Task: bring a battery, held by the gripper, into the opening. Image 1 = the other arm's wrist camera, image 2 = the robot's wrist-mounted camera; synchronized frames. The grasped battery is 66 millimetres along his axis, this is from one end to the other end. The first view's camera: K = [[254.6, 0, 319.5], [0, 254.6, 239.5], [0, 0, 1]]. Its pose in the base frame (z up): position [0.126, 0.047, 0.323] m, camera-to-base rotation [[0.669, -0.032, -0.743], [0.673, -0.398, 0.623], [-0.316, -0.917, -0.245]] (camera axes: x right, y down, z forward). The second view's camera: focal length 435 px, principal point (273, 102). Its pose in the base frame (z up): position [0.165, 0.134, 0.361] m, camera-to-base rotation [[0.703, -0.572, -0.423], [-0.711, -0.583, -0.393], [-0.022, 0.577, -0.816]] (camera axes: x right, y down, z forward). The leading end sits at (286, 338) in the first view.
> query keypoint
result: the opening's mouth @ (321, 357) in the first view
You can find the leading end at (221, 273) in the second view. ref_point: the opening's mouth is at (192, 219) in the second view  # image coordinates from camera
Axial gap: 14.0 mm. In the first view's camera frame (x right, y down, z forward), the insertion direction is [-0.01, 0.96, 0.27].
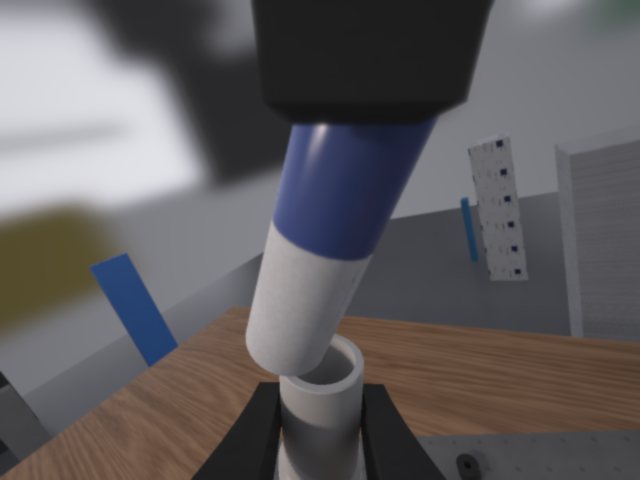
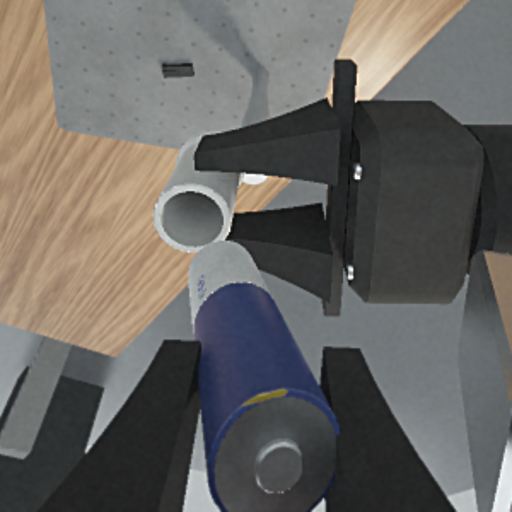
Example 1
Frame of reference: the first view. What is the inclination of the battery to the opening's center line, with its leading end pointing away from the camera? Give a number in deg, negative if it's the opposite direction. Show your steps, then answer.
If it were straight, the battery would be seen about 54° from end-on
It's seen about 39° from end-on
Its rear end leans 54 - 39 = 15° towards the camera, so its leading end points away from the camera
So: 15

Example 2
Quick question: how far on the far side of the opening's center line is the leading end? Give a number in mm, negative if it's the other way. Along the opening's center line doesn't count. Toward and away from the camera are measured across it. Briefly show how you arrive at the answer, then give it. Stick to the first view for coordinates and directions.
The first view: leading end at (286, 338), opening at (321, 357)
The second view: leading end at (221, 273), opening at (192, 219)
Let g be the gap along the axis, d the offset away from the first view's camera, and s the offset to the right in the first view
s ≈ -8.7 mm
In the first view it looks 3.8 mm out along the axis: 0.76 g + 0.65 d + 0.05 s = 3.8
In the second view it looks 12.6 mm across the axis (right is positive): -0.92 d - 0.4 s = 12.6
Solving: g = 14.1 mm, d = -9.9 mm
So: -9.9
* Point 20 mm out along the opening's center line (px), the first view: (322, 293)
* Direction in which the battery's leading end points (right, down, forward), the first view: [-0.29, 0.83, 0.48]
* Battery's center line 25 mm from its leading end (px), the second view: (234, 316)
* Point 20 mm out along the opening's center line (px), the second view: (177, 261)
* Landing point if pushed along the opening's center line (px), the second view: (227, 243)
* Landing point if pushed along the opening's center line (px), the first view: (288, 388)

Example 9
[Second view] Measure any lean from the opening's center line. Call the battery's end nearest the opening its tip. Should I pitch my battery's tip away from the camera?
No.

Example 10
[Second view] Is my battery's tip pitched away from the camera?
Yes.
